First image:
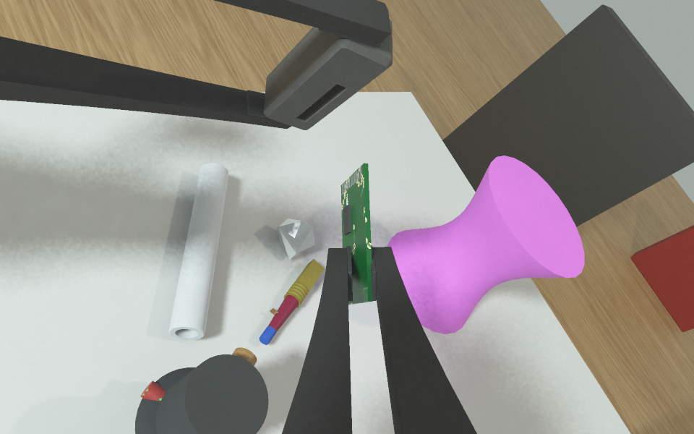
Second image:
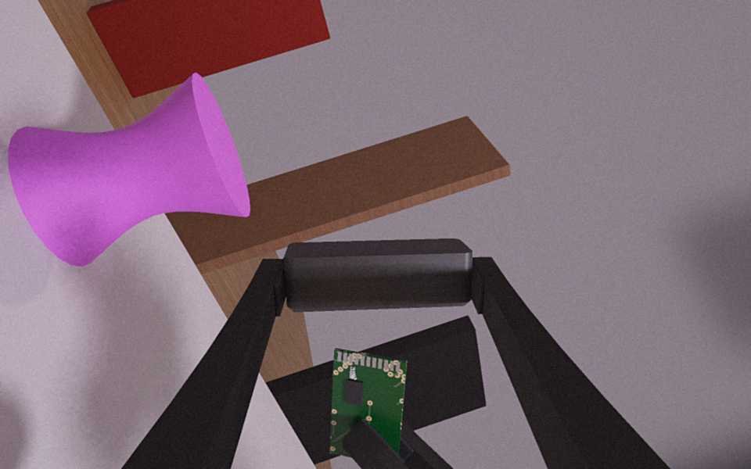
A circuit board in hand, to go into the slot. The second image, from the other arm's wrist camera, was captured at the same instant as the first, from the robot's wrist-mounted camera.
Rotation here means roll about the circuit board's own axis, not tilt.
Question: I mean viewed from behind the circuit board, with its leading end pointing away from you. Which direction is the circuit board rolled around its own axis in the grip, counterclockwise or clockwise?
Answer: clockwise

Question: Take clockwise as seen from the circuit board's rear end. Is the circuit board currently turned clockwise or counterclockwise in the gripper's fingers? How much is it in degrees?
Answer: 17.0° clockwise

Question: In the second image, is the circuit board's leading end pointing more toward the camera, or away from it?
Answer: toward
